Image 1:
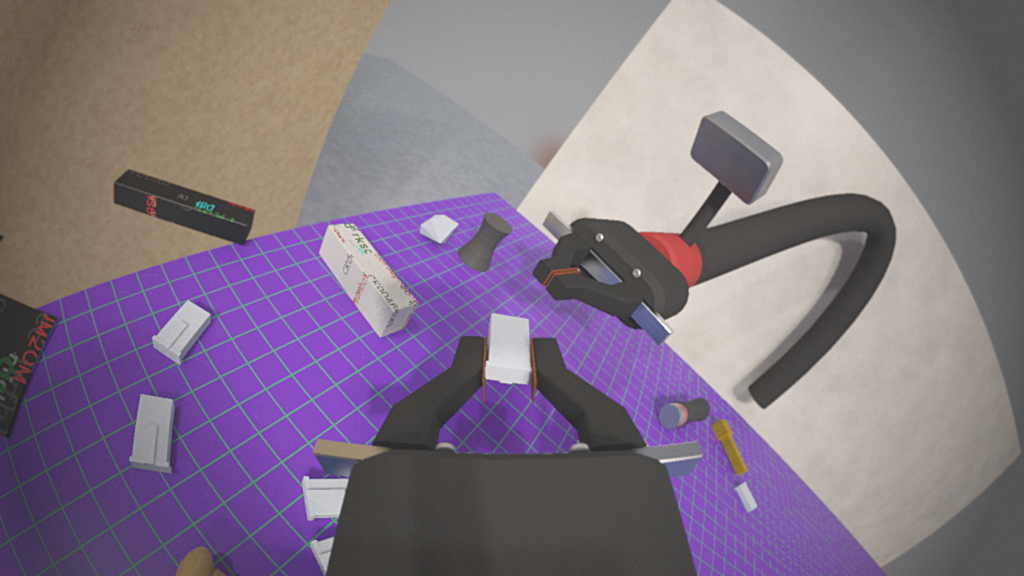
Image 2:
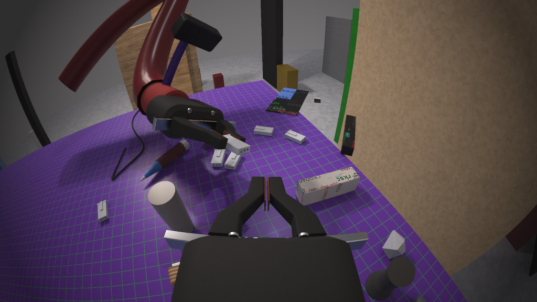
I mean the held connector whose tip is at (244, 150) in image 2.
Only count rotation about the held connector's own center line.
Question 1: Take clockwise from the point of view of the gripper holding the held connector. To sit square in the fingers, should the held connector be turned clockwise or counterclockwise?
Counterclockwise
